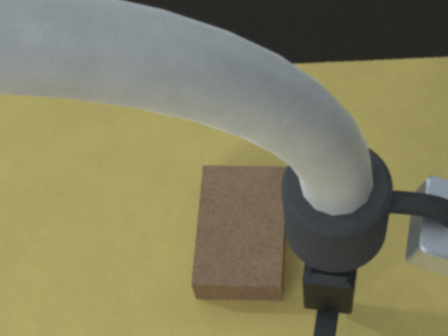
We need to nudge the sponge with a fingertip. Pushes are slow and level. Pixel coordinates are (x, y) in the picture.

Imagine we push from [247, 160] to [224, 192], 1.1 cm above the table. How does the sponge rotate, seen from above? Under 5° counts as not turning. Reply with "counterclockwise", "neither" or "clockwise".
counterclockwise
